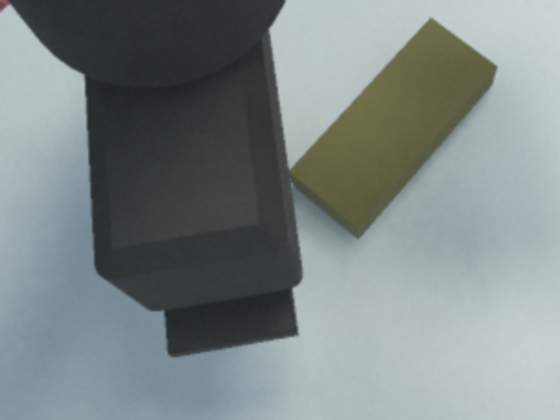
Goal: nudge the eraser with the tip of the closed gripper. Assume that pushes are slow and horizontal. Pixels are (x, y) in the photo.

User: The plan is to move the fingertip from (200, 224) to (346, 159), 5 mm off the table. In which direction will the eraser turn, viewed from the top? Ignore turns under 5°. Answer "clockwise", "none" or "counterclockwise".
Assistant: none
